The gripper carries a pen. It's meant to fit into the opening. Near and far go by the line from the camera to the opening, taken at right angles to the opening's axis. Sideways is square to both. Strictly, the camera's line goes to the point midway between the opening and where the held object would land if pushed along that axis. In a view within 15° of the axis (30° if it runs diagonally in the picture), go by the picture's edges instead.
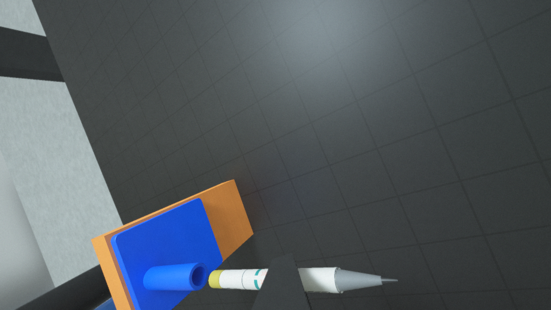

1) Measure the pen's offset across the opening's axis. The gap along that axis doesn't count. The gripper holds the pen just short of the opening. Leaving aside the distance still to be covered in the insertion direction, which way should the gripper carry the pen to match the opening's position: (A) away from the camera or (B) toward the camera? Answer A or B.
B
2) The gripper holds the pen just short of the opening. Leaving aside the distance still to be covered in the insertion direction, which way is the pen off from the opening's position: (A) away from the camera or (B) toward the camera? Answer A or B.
A
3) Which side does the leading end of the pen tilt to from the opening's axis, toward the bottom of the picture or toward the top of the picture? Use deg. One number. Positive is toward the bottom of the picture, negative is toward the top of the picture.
-1
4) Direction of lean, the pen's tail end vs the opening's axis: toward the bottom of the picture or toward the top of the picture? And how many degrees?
Down, 1°
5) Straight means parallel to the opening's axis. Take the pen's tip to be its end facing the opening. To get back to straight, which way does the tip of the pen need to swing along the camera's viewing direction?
Toward the camera
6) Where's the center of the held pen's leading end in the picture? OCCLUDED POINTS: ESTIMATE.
[213, 278]
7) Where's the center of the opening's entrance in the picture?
[199, 276]
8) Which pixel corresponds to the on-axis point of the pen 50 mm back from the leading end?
[280, 279]
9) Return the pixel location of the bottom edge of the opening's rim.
[198, 286]
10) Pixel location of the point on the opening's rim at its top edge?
[200, 266]
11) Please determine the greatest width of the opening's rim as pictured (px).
20 px
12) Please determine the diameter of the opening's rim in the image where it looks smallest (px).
14 px
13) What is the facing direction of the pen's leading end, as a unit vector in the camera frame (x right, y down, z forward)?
[-0.80, 0.29, 0.52]
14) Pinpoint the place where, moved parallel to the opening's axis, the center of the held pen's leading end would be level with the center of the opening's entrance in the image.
[203, 279]
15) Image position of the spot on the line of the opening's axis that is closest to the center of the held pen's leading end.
[209, 275]
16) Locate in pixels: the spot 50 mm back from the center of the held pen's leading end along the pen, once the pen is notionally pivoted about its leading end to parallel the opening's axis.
[283, 276]
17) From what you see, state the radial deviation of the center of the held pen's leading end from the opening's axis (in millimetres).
4.3 mm
